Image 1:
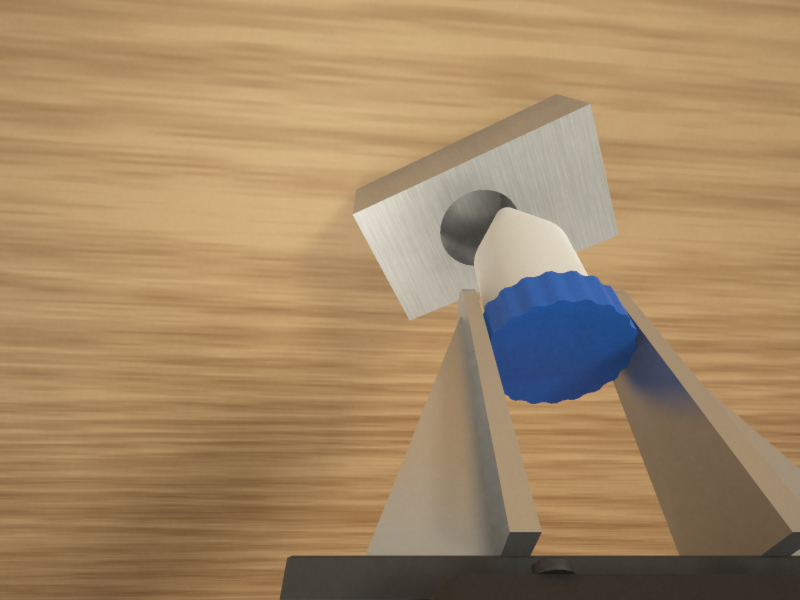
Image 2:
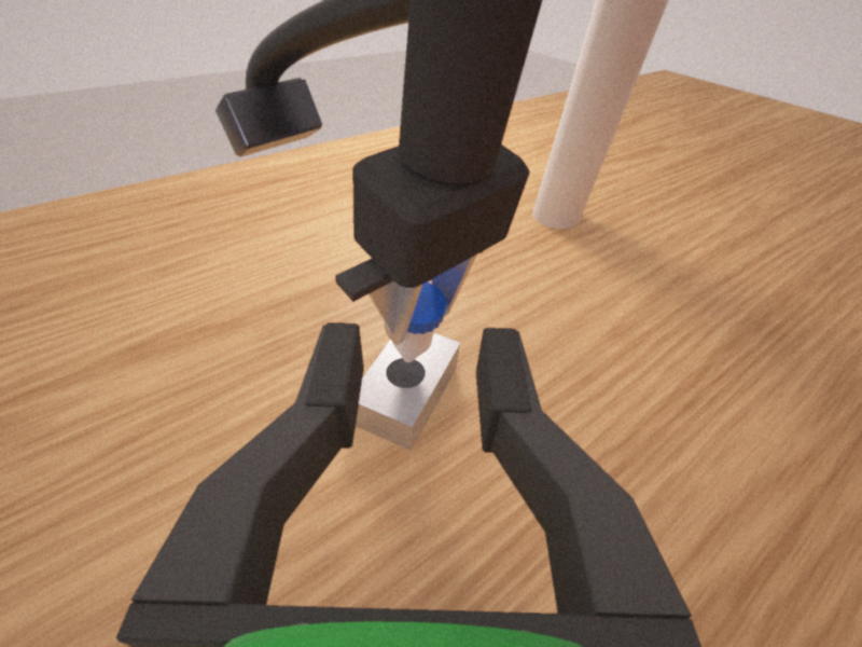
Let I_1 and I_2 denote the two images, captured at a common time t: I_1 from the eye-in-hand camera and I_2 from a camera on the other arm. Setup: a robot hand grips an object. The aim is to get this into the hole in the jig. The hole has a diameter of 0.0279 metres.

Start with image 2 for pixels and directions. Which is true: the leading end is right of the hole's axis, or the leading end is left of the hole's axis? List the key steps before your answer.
Leading end at (408, 358), hole at (405, 372)
Gap along the axis ≈ 4.3 mm
Pushed straight in, it lands at (408, 362)
Its miss has a component of 2.3 px right
Scale that way ≈ 1.43 px/mm
Offset = 2.3 / 1.43 = 1.6 mm
So: Right
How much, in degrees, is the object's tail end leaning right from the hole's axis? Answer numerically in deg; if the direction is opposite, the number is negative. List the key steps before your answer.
Leading end at (408, 358)
50 mm back along its center line: (415, 314)
If it were straight, that would be at (409, 304)
The difference has a component of 6.2 px right
At about 1.63 px/mm, that's 6.2 / 1.63 = 3.8 mm
Its tail end leans asin(3.8 / 50) = 4° that way, so its leading end points left
So: 4
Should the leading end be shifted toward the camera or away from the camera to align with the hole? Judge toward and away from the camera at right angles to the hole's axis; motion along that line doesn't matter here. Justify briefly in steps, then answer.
Image 2: leading end at (408, 358), hole at (405, 372)
Image 1: leading end at (505, 216), hole at (480, 229)
Let g be the gap along the axis, d the offset away from image 2's camera, and s the offset to the right in image 2
s ≈ 1.6 mm
In image 2 it looks 9.8 mm out along the axis: 0.64 g + 0.77 d = 9.8
In image 1 it looks 9.3 mm across the axis (right is positive): 0.95 d + 0.32 s = 9.3
Solving: g = 4.2 mm, d = 9.3 mm
So: Toward
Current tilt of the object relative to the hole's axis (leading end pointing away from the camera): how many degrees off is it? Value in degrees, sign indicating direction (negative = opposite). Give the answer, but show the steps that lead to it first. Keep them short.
If it were straight, the object would be seen about 42° from end-on
It's seen about 33° from end-on
Its tail end leans 42 - 33 = 9° toward the camera, so its leading end points away from the camera
So: 9
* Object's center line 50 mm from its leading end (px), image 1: (543, 319)
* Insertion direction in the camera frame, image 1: [-0.05, -0.50, 0.86]
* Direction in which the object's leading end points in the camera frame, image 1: [0.00, -0.65, 0.76]
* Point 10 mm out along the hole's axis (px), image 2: (405, 362)
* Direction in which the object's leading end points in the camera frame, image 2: [-0.12, 0.59, 0.80]
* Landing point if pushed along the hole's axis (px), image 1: (502, 212)
